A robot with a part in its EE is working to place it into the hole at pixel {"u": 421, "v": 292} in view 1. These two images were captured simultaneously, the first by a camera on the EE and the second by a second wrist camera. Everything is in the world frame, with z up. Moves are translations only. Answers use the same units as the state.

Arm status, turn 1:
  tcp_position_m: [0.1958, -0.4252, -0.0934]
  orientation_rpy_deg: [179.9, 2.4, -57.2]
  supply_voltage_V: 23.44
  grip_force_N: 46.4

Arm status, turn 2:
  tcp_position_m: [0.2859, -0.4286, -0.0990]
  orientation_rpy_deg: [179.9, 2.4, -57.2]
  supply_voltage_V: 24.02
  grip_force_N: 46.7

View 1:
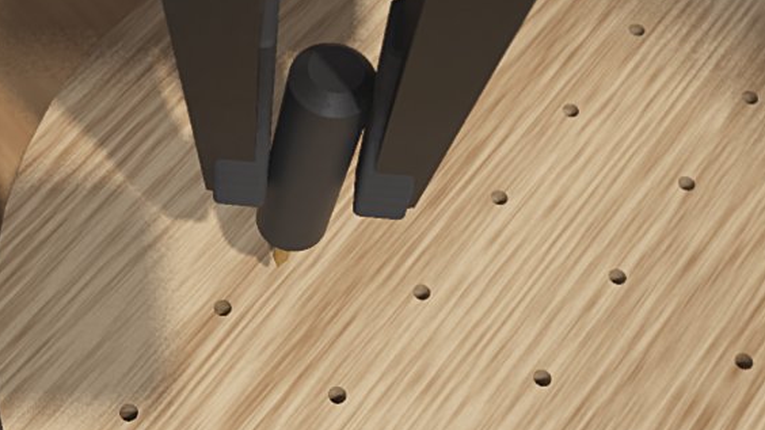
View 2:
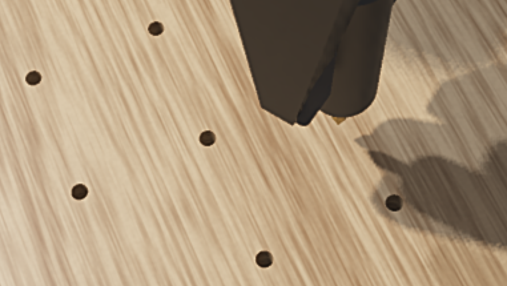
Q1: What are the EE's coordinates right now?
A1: [0.2859, -0.4286, -0.0990]
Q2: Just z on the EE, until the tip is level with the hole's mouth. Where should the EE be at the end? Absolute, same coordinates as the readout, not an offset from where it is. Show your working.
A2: Now at [0.2859, -0.4286, -0.0990]
Move by [0.0000, 0.0000, -0.0063]
x: 0.2859 + 0.0000 = 0.2859
y: -0.4286 + 0.0000 = -0.4286
z: -0.0990 - 0.0063 = -0.1053
So: [0.2859, -0.4286, -0.1053]
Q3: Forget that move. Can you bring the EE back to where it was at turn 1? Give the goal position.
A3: [0.1958, -0.4252, -0.0934]
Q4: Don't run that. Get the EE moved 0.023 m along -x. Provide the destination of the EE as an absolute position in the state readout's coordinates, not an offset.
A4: [0.2629, -0.4286, -0.0990]
